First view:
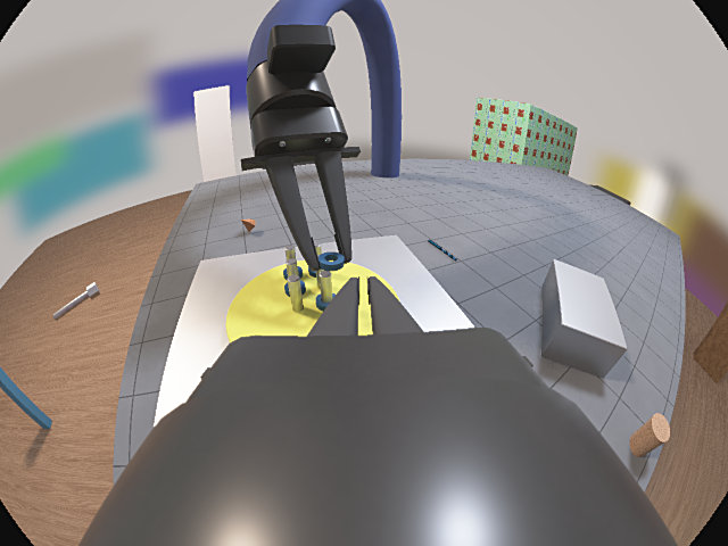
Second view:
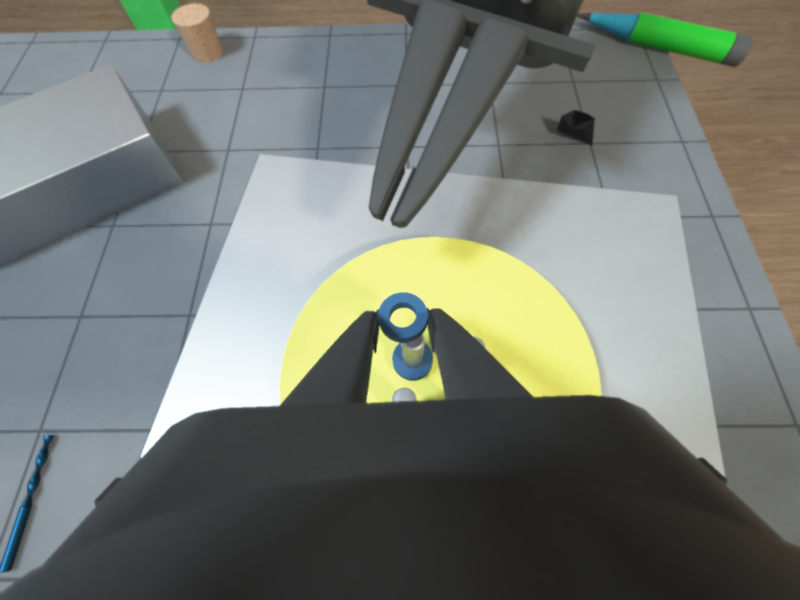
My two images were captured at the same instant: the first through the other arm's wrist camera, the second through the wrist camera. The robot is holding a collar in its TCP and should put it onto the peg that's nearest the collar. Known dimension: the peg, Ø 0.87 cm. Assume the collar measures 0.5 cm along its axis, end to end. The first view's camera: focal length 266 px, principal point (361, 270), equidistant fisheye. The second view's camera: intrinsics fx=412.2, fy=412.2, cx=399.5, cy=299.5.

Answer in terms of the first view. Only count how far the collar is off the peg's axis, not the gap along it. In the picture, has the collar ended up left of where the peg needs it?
No
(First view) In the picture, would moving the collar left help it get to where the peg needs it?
Yes
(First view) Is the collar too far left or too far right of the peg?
right
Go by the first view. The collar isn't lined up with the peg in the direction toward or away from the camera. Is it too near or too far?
Too near
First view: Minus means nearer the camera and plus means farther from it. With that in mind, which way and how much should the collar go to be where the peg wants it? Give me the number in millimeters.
+2.7 mm
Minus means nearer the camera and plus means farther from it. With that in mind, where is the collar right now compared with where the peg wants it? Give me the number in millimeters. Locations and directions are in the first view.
-2.7 mm
